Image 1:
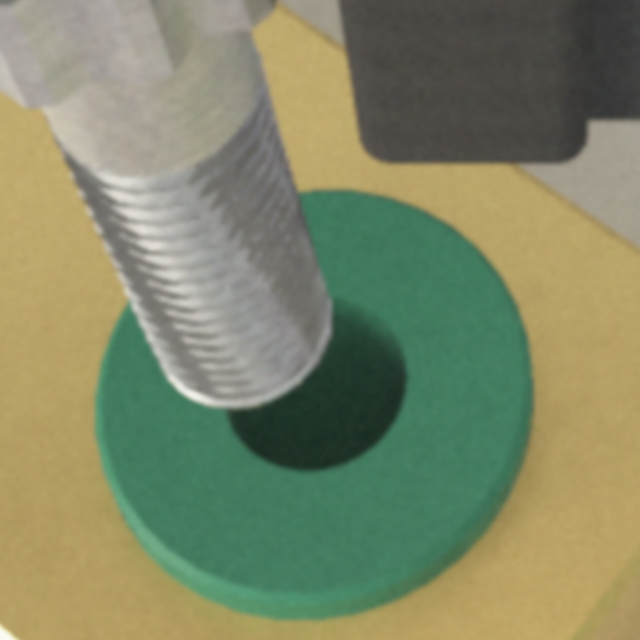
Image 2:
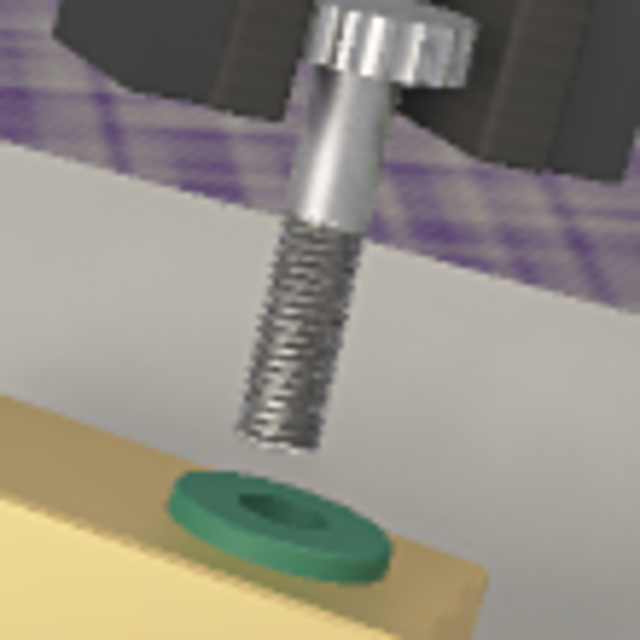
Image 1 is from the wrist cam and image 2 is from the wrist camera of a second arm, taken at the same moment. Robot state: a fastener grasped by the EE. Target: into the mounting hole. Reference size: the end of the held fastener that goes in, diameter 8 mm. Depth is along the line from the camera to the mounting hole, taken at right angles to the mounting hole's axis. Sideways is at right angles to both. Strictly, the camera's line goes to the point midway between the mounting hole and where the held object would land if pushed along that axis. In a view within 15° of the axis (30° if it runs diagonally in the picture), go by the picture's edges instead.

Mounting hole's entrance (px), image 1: (315, 382)
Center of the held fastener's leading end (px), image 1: (244, 327)
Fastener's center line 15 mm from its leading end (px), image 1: (185, 169)
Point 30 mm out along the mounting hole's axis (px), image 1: (241, 65)
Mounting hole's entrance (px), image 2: (283, 511)
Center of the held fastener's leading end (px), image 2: (276, 440)
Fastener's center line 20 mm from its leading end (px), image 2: (322, 236)
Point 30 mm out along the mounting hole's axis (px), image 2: (365, 208)
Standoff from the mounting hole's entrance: 7 mm
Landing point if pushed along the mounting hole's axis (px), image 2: (258, 507)
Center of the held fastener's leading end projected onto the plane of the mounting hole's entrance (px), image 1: (260, 384)
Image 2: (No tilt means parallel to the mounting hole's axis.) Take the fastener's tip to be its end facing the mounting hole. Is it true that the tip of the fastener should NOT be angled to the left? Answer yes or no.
no
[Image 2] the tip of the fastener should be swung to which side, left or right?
left
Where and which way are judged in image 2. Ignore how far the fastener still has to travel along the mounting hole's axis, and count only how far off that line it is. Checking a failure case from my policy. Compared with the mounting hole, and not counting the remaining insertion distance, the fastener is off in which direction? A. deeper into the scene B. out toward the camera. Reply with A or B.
B
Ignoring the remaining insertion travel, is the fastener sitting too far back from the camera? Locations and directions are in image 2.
No.
